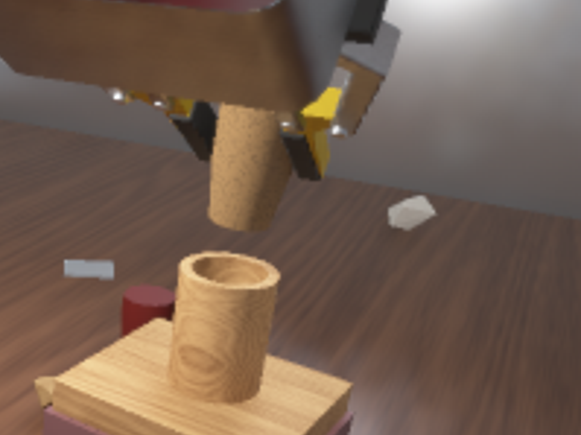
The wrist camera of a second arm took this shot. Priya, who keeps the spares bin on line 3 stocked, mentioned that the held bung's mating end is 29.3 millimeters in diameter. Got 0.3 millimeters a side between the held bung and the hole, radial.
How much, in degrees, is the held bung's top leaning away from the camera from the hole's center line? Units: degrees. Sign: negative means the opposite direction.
-1
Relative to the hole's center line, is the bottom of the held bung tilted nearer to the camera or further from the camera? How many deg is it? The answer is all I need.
further, 1 degree
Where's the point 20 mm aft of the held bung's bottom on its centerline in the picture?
(251, 168)
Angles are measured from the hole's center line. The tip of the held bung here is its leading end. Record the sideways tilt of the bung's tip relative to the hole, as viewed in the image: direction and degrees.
Left, 4°
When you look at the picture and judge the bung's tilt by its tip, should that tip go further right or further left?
The tip should go further right.
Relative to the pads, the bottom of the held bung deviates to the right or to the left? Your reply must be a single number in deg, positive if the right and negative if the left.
-5
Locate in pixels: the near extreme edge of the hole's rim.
(227, 284)
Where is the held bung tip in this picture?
(239, 220)
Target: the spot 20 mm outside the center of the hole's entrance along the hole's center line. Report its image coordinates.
(236, 220)
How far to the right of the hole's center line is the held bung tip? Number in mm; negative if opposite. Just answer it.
+0.9
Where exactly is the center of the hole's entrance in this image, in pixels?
(229, 270)
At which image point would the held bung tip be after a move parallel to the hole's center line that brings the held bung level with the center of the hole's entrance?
(231, 270)
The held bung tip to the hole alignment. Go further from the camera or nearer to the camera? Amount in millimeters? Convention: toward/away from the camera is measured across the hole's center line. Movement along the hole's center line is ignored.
Hard to tell from this view: probably between 2.0 mm nearer and 11.0 mm further. A closer look or another angle would help.
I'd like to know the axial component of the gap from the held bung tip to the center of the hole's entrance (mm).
20.1 mm
